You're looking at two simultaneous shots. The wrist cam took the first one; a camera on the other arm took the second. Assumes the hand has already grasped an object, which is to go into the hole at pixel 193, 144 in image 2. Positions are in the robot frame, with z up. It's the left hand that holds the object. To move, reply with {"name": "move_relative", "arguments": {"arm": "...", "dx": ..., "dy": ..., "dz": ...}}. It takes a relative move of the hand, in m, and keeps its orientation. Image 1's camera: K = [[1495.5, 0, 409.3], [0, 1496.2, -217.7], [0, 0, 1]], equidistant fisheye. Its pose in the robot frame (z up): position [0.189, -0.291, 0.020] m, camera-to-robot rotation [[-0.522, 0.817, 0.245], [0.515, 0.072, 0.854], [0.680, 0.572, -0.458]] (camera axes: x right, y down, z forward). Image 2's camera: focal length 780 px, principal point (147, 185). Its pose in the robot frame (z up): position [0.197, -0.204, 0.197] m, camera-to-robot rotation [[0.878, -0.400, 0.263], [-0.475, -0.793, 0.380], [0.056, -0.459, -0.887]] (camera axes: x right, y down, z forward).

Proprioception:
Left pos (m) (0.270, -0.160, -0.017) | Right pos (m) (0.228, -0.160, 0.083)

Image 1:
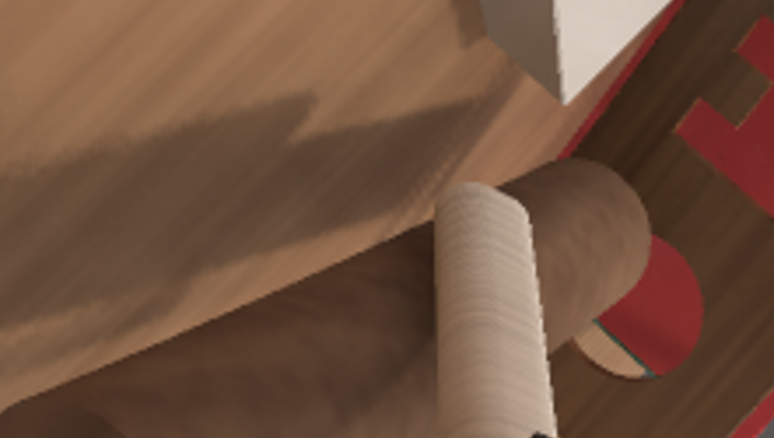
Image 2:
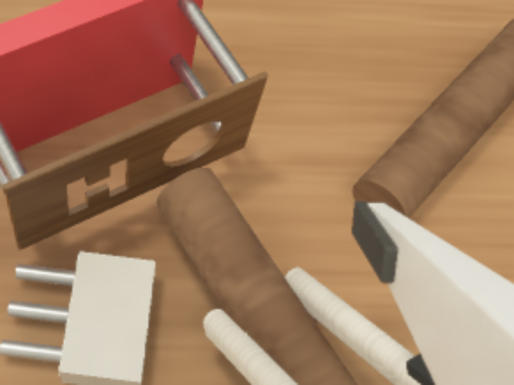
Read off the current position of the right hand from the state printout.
(0.228, -0.160, 0.083)
